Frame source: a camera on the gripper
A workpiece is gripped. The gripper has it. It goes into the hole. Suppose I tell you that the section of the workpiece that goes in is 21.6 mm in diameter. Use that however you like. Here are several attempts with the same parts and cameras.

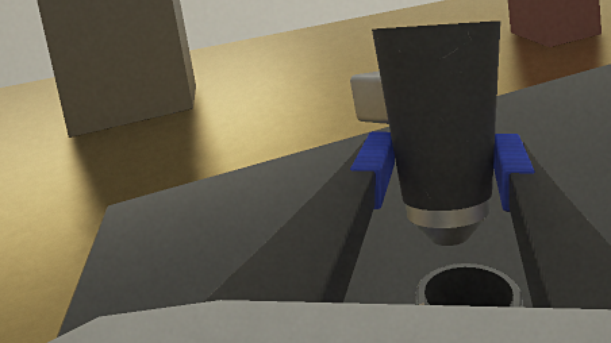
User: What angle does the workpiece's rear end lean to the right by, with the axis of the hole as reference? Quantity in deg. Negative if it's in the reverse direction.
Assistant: -4
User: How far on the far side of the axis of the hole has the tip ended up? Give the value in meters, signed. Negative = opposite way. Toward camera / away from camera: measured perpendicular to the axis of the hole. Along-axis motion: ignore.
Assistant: 0.0032
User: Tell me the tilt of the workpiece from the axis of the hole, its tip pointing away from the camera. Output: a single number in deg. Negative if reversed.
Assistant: -5
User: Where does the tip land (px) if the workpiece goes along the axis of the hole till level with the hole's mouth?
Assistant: (449, 283)

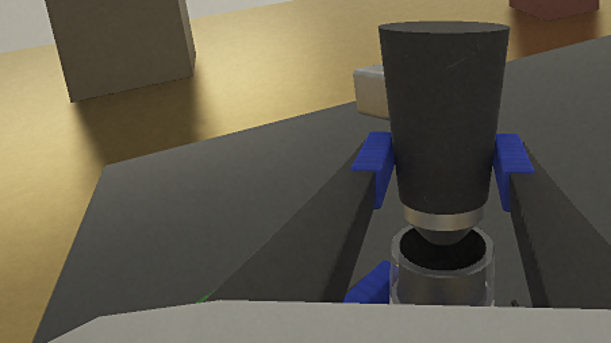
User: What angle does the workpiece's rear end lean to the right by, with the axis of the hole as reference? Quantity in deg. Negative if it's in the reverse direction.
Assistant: -1
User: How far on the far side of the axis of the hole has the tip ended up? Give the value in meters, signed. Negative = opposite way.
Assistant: 0.0033
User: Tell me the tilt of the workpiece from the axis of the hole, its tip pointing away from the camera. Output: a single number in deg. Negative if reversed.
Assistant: -3
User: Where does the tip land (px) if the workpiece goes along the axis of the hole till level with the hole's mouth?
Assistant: (443, 237)
